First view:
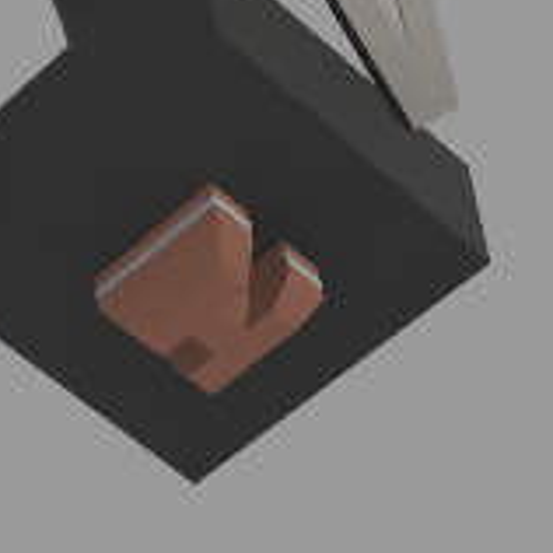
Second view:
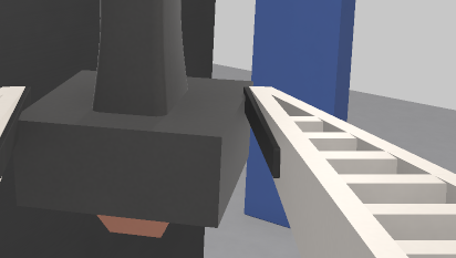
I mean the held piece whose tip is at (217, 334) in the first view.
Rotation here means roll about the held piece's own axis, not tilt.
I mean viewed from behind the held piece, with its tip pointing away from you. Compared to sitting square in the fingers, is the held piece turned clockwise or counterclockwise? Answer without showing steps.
clockwise
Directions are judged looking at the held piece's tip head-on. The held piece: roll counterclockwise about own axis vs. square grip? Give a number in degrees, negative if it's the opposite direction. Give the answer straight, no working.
15
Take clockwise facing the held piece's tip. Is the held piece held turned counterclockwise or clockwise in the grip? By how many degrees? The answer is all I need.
counterclockwise, 15°
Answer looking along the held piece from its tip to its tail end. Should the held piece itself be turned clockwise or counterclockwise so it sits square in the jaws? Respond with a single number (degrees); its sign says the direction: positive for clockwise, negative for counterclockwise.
15
